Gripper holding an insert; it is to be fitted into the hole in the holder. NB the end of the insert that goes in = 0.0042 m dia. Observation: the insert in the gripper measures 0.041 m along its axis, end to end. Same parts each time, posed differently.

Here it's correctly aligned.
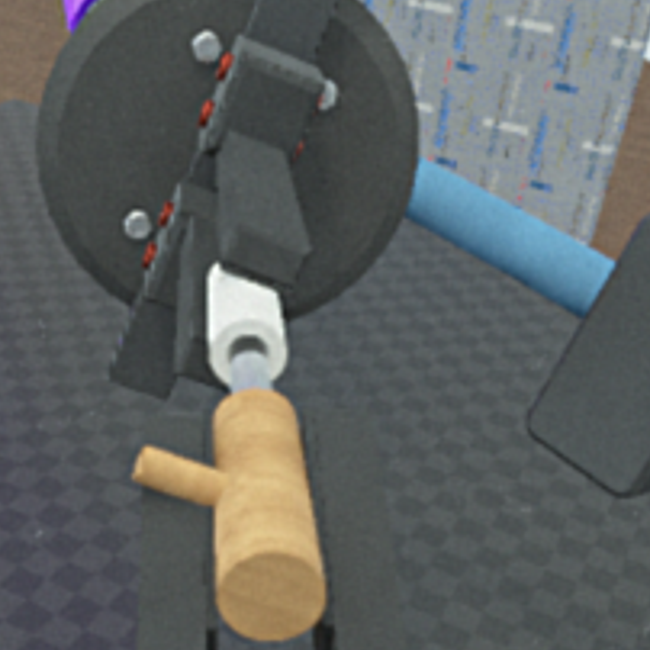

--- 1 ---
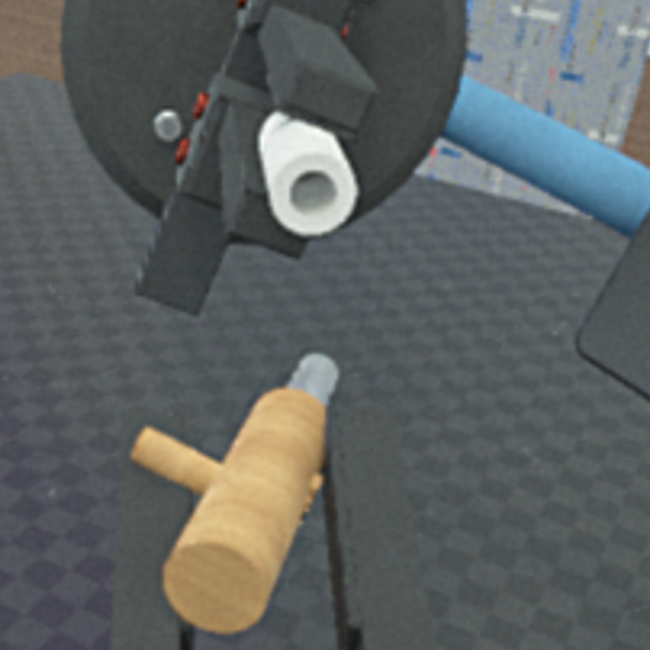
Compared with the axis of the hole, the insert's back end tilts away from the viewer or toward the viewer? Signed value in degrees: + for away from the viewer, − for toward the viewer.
-5

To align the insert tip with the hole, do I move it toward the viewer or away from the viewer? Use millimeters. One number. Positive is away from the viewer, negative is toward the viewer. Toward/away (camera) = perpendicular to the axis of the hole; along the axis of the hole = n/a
-19

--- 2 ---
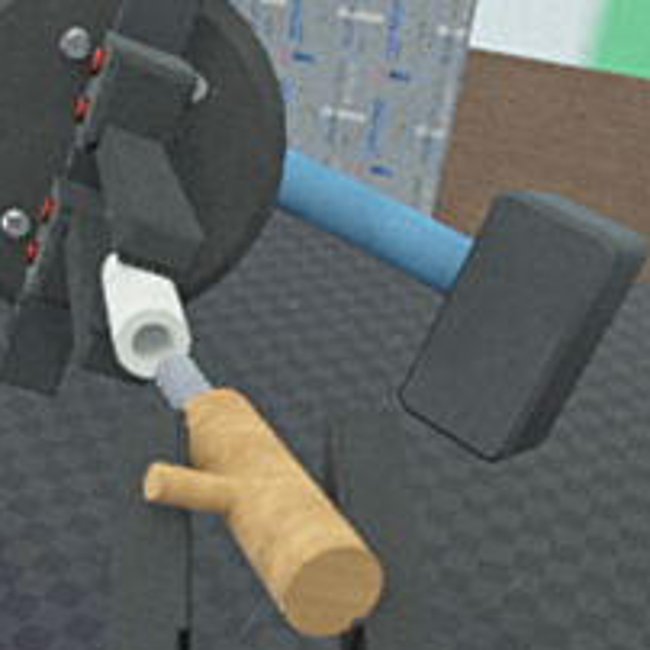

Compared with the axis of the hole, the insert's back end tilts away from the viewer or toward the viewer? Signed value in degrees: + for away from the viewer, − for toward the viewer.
3

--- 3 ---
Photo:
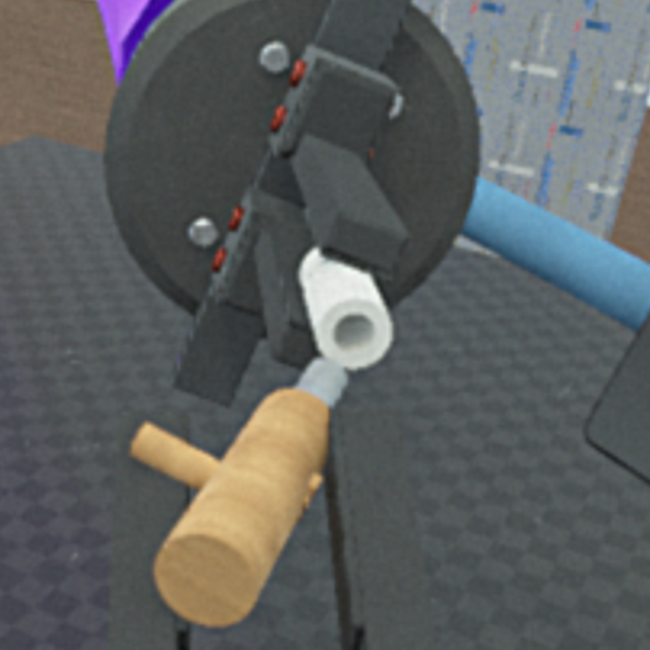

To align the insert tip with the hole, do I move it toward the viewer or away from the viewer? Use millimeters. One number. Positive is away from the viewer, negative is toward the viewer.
0
